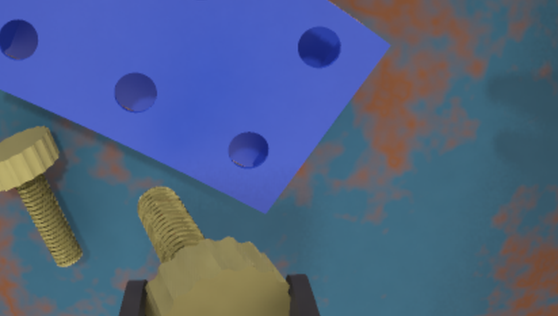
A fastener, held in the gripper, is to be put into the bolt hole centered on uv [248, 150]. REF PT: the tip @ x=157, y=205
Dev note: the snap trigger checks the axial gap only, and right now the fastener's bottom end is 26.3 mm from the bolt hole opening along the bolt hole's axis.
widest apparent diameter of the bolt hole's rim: 41 px
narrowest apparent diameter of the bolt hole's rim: 37 px
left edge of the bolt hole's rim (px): x=228, y=150
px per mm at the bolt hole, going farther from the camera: 2.3
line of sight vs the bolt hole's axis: 25 degrees
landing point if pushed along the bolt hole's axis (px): x=162, y=172
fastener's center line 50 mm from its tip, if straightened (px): x=144, y=296
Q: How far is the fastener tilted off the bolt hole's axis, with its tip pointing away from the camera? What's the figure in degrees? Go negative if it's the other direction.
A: 1
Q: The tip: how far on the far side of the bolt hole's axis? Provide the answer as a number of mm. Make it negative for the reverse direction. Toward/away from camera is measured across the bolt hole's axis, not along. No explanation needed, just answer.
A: 9.4
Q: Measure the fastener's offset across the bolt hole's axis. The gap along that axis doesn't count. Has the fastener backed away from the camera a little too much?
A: Yes
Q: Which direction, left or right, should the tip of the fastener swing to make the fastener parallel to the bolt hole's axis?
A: right
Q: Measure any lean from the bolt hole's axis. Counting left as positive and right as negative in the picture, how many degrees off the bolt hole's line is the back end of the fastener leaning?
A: -19°
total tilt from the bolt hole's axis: 19 degrees
